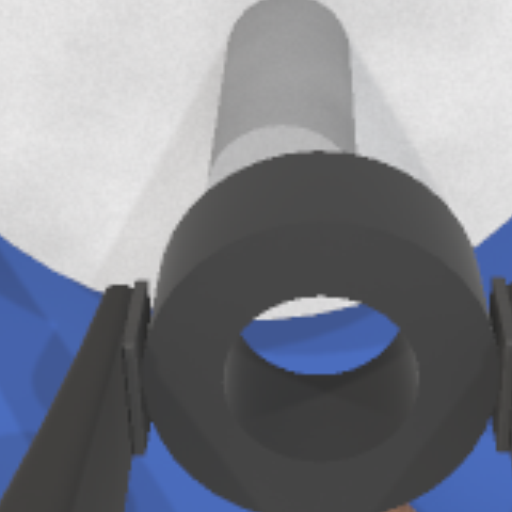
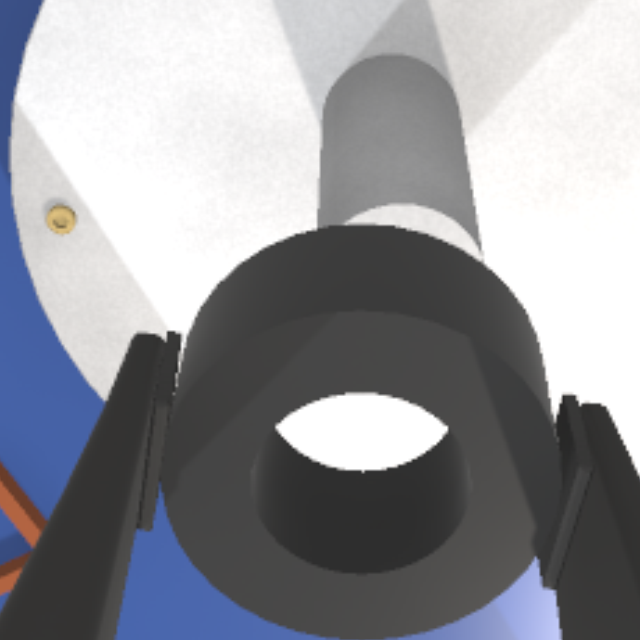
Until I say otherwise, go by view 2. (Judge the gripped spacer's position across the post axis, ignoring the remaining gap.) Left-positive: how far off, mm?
4.8 mm

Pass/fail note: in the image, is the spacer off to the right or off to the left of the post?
Off to the left

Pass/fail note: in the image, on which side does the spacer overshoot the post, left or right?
Left

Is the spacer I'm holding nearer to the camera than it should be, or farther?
It's nearer than it should be.
